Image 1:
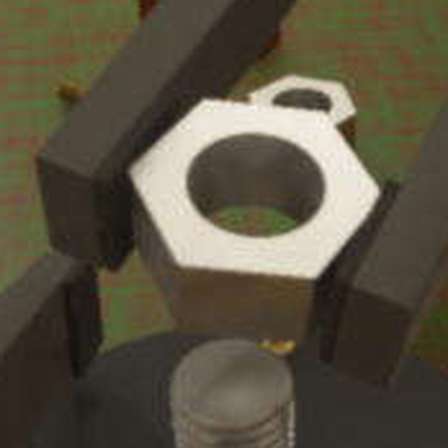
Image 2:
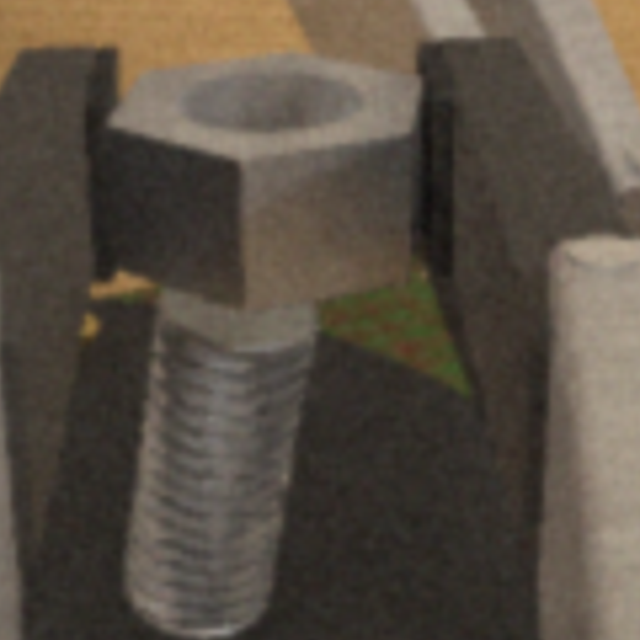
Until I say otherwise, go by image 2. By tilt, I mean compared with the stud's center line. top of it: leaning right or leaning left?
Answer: left

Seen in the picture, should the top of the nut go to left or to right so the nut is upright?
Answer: right

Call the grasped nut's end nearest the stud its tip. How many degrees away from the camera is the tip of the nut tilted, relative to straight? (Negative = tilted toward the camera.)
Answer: -8°

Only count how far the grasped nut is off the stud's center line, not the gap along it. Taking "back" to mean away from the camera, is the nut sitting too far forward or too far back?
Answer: too far forward

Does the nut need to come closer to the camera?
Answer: No.

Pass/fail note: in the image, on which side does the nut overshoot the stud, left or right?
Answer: Right
